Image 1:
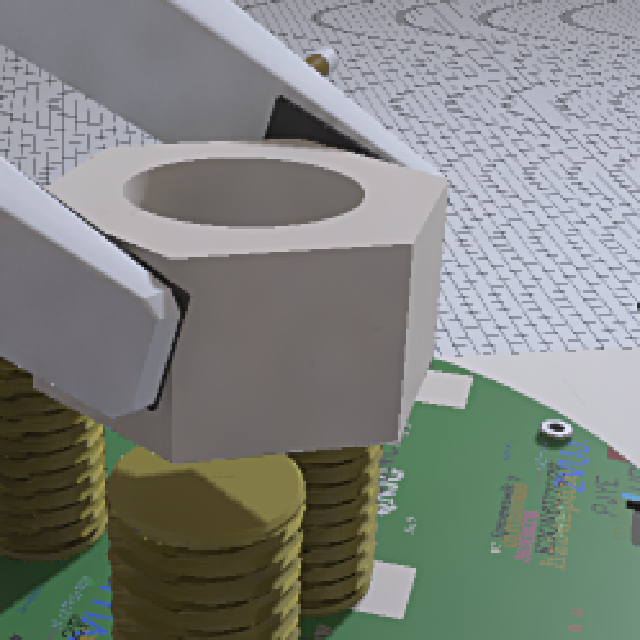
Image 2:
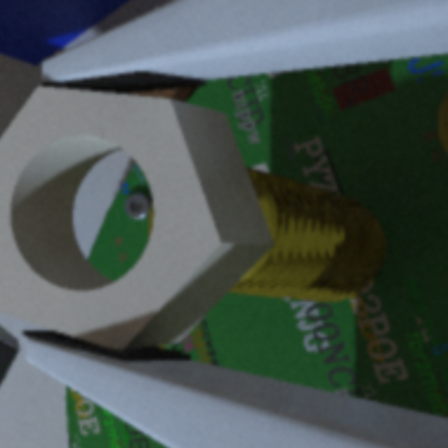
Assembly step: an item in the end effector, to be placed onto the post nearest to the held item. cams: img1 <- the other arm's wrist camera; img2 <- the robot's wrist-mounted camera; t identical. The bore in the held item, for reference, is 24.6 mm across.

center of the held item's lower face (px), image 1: [240, 372]
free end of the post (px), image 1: [205, 479]
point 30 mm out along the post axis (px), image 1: [205, 240]
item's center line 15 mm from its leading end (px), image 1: [243, 240]
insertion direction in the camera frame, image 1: [-0.02, 0.87, 0.50]
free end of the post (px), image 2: [207, 223]
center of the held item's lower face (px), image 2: [138, 216]
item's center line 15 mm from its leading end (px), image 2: [94, 214]
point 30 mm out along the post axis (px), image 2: [119, 206]
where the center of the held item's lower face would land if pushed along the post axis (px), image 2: [182, 224]
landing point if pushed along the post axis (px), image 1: [238, 492]
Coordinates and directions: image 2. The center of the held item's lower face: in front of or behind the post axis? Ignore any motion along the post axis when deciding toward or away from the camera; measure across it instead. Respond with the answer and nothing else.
behind
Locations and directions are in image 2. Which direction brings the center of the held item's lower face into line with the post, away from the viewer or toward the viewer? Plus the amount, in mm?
4.5 mm toward
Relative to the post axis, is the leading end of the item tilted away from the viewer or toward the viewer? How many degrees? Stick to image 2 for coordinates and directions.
3.5° away
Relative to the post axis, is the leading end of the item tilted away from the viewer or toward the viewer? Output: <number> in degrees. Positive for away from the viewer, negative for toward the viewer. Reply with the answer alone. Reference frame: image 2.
3.5
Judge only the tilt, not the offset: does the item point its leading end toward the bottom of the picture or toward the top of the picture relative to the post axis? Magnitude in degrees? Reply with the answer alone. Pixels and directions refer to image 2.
3.5° up
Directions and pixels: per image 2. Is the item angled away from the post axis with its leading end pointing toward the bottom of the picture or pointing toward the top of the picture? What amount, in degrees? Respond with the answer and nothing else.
3.5° up
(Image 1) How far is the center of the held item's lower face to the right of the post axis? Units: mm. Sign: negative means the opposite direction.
3.8
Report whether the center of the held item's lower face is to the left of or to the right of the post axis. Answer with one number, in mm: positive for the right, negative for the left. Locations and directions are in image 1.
3.8
